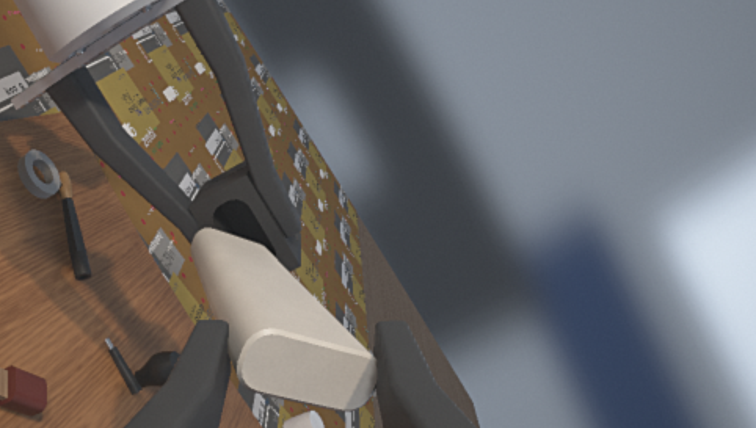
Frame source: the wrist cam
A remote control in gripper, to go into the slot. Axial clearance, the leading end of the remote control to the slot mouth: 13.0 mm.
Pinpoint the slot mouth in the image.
[244, 237]

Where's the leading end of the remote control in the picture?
[230, 253]

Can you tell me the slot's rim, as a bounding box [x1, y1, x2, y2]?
[213, 199, 275, 273]

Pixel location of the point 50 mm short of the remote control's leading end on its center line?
[250, 284]

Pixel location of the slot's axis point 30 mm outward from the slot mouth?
[237, 261]

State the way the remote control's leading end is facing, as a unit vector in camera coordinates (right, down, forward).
[-0.25, -0.08, 0.97]

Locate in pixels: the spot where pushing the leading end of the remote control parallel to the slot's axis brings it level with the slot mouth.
[233, 243]

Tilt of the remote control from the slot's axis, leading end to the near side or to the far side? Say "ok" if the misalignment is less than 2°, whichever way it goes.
Far side

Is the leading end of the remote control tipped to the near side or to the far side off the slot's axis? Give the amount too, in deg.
Far side, 12°

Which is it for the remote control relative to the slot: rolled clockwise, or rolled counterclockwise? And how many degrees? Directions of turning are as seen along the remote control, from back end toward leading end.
Counterclockwise, 39°

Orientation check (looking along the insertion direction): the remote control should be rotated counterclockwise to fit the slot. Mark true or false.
False

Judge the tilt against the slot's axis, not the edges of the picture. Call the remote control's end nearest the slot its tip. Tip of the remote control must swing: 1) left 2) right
2

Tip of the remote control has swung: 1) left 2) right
1

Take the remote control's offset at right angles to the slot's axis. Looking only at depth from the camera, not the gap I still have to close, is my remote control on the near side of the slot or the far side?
It's on the far side.

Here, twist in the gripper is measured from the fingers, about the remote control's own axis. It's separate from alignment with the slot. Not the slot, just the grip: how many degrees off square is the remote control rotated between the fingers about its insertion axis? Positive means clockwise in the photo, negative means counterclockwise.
20°

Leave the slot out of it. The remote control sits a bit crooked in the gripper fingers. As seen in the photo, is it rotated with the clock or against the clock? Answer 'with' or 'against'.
with

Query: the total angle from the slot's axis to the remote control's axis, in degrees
17°
